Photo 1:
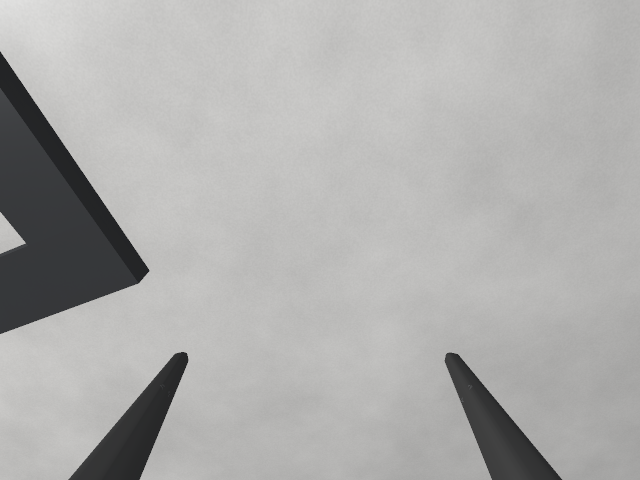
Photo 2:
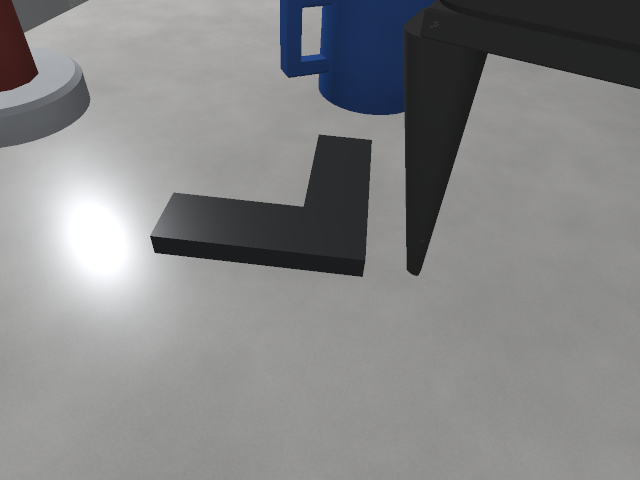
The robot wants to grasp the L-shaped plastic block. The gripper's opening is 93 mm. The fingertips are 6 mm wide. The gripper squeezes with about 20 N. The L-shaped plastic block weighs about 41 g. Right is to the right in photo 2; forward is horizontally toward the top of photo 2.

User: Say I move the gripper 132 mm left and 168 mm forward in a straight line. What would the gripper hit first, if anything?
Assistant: Nothing
